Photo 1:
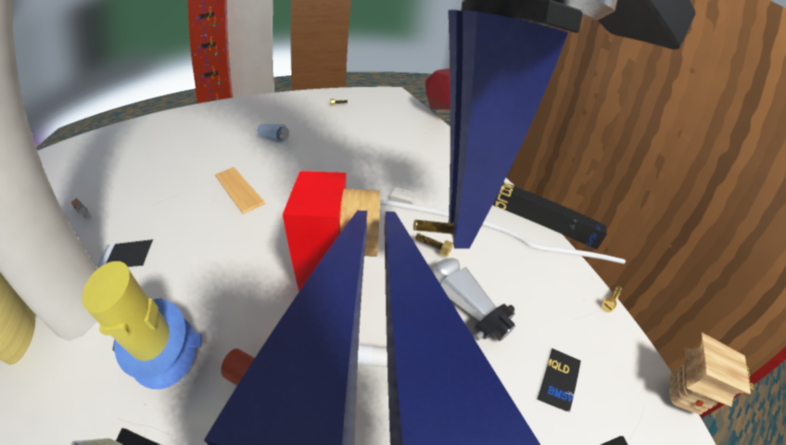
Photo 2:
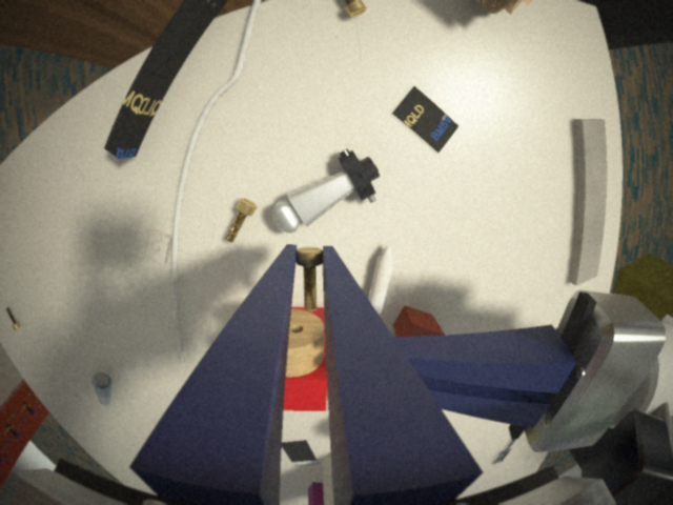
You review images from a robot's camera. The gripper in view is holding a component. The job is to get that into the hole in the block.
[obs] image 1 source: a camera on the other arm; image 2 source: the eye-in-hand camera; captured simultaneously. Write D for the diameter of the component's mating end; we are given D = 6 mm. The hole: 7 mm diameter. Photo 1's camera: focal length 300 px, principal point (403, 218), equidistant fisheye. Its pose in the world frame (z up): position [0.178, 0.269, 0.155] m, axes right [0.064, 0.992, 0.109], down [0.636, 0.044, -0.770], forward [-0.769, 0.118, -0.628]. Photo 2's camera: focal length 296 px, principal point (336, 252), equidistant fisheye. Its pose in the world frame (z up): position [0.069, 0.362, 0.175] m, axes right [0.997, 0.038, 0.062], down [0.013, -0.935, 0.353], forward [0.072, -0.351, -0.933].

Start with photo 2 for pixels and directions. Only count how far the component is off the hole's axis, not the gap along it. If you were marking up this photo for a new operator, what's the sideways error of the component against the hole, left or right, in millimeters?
Right, 6.9 mm

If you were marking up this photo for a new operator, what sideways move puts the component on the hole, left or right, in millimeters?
Left, 6.9 mm

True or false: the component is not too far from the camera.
True

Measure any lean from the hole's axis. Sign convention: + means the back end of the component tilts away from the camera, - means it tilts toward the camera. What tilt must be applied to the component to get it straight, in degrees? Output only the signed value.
-6

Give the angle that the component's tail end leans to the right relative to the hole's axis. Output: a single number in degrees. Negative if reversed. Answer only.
-1
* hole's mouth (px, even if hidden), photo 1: (378, 226)
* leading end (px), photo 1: (414, 224)
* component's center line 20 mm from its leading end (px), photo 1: (452, 228)
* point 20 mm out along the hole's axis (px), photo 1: (416, 227)
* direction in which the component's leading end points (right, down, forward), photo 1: [-0.98, -0.10, -0.20]
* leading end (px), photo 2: (310, 308)
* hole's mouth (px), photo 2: (296, 328)
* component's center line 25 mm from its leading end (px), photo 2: (309, 255)
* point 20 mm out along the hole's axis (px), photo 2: (295, 294)
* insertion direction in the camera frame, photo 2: [-0.04, 0.94, 0.35]
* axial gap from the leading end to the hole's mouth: 17.3 mm
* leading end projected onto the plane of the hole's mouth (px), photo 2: (310, 338)
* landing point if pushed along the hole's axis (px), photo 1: (379, 223)

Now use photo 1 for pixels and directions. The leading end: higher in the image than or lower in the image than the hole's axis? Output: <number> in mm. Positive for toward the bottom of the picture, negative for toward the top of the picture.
-1.3

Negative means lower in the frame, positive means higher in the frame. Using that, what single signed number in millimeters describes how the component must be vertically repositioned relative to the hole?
-1.3 mm

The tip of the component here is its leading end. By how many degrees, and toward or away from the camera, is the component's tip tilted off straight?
5 degrees, toward the camera.

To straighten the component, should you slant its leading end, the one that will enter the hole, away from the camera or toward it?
away

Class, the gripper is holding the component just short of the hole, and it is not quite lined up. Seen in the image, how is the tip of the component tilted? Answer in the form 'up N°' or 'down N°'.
up 3°

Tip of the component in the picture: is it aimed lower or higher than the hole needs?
higher
